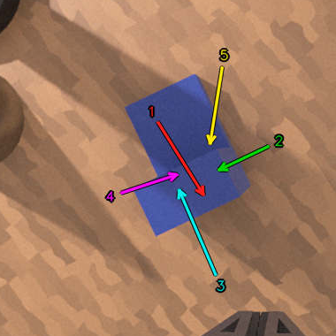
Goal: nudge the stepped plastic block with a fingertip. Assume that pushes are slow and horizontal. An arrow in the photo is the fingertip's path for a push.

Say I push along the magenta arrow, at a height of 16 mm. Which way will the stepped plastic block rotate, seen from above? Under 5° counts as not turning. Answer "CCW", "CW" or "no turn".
no turn
